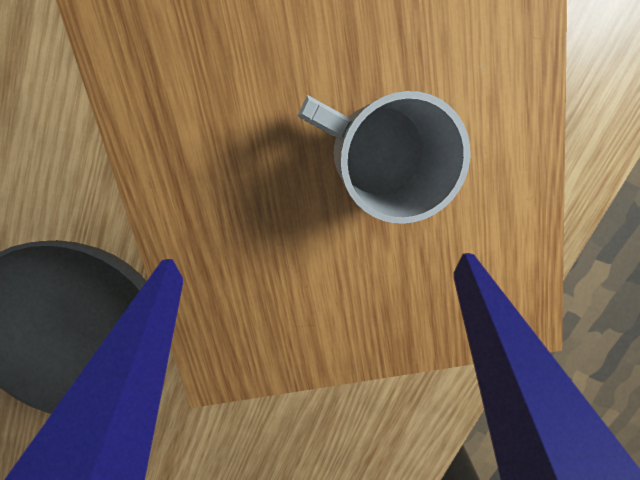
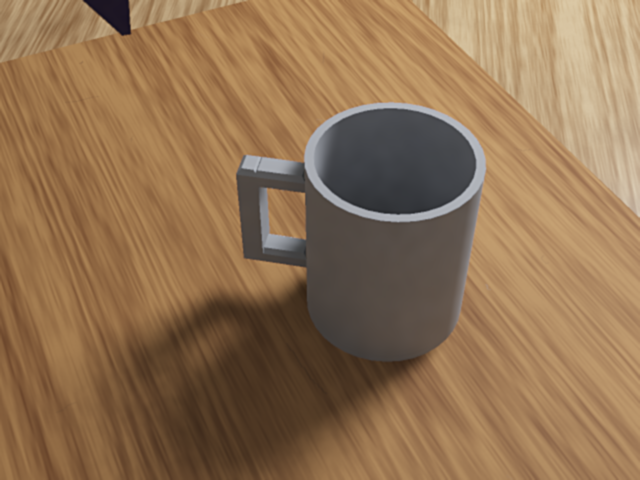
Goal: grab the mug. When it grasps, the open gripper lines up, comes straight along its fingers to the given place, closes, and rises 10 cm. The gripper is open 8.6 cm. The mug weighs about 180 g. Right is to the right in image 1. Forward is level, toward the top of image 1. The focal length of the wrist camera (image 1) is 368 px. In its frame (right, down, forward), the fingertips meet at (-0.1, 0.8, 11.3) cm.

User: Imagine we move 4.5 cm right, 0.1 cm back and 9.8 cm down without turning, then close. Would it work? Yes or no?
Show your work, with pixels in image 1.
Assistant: Open fingertips: (321, 207) and (472, 204)
Their height above the table: 7.7 cm
Way in: clear.
The fingers overlap it by 0.9 cm from their tips.
They meet a corner or a slope.
That's too steep for friction to hold.
Answer: No

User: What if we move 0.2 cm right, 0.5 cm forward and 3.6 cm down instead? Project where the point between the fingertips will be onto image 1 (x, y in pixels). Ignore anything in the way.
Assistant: (322, 222)
